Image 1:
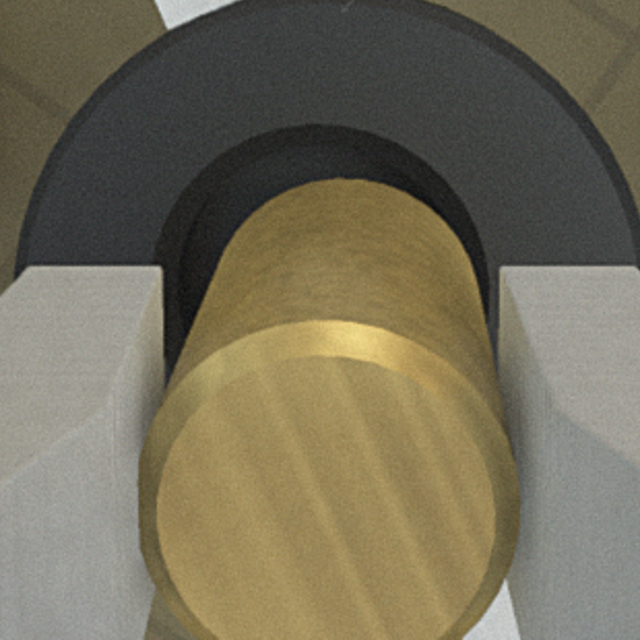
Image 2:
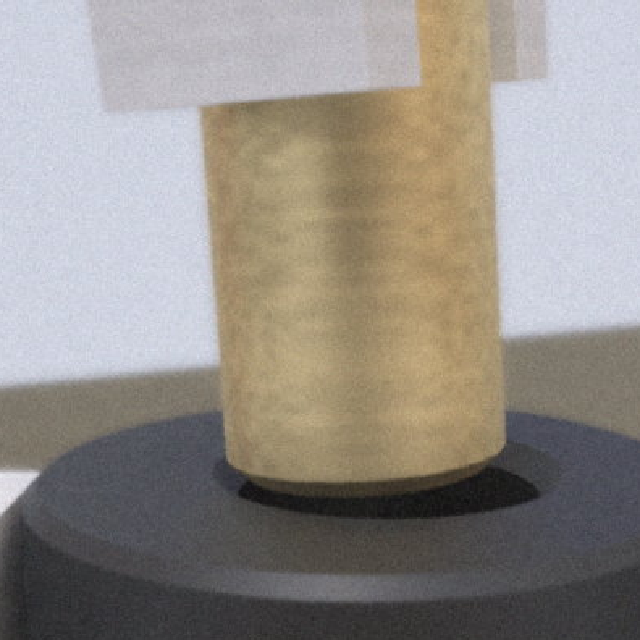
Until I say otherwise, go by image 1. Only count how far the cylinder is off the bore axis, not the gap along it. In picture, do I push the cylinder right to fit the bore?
No
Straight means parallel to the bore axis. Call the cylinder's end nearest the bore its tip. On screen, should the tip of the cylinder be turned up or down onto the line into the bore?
down
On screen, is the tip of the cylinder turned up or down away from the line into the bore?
up
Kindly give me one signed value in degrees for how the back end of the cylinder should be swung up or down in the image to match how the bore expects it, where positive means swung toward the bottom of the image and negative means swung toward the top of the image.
-3°
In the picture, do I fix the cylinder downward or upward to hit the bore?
Fix it upward in the picture.
